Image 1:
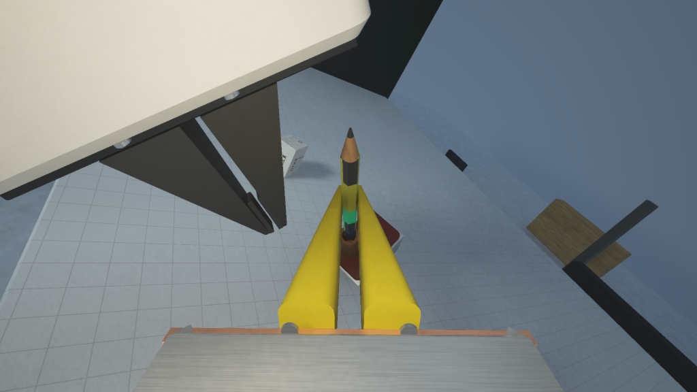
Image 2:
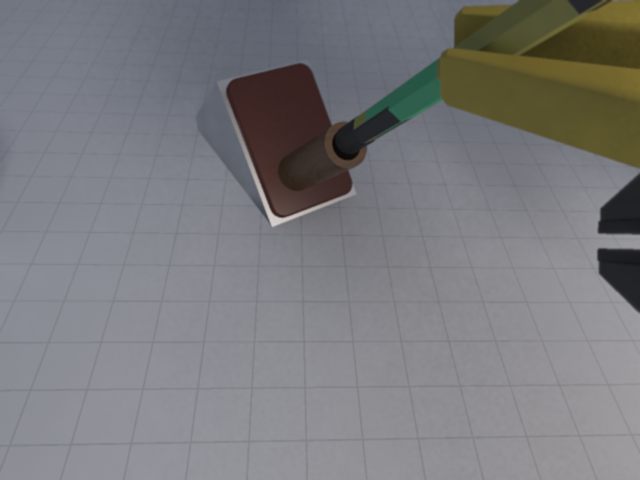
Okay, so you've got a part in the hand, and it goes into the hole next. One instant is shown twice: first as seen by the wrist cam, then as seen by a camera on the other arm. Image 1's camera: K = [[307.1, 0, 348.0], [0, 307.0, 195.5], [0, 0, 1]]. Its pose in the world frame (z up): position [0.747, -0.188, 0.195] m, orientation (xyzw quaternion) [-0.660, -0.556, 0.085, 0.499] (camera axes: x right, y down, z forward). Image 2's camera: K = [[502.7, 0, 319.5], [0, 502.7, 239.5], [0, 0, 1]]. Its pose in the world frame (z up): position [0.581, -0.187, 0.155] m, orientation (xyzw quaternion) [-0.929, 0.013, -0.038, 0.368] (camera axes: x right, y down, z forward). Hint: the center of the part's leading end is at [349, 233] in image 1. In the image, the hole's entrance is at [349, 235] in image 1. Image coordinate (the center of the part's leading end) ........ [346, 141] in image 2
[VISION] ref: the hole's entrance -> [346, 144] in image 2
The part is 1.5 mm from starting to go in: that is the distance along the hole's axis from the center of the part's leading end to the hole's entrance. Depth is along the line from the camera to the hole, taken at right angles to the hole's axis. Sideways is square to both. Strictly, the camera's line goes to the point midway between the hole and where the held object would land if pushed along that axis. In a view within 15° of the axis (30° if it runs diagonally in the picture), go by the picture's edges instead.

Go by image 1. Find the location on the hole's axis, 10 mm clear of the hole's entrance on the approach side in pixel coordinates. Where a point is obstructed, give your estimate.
[348, 231]
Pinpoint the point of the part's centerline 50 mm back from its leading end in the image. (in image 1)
[349, 209]
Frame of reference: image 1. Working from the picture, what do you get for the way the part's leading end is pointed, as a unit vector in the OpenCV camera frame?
[0.00, 0.43, 0.90]
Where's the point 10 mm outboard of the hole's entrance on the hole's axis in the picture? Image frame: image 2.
[360, 137]
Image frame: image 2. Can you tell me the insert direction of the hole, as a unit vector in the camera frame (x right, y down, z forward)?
[-0.40, 0.07, 0.91]
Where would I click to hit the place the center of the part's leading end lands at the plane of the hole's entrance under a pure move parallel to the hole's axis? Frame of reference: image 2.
[344, 142]
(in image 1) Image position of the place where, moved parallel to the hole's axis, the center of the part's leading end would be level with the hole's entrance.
[349, 234]
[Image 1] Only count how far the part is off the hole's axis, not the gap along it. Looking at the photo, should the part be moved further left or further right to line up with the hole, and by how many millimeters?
Further left, 1 mm
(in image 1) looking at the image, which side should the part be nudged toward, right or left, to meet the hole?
left
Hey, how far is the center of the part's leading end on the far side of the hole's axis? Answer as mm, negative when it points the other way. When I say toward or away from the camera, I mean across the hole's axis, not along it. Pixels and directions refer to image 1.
1
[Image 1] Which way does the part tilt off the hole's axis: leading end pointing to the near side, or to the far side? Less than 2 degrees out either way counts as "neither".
neither
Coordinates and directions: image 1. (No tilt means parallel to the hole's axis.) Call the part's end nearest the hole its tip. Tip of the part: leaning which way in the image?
Left
